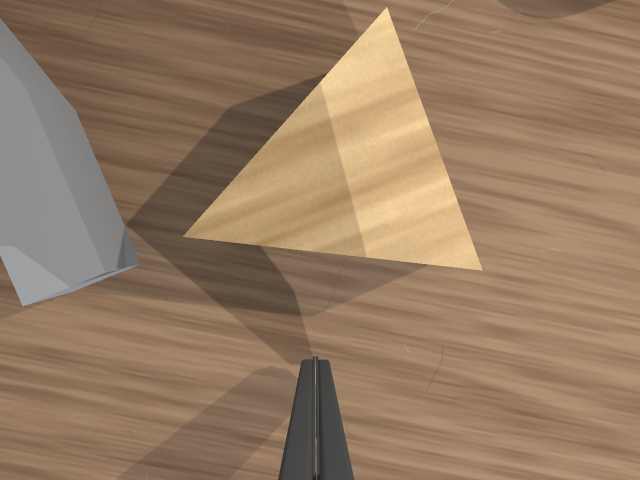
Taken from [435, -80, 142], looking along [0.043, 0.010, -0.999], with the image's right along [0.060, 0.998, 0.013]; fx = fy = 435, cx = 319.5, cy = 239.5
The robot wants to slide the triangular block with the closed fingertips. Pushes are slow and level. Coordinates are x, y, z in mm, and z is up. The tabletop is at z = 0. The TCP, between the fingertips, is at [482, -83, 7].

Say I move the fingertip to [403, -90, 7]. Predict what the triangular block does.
It slides, and turns clockwise by about 55° (seen from above).

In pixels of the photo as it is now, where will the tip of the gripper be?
[276, 120]

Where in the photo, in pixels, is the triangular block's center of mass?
[346, 179]

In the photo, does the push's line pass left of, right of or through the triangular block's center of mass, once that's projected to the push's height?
Left of it

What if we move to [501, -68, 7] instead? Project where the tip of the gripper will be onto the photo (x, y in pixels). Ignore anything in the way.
[364, 427]
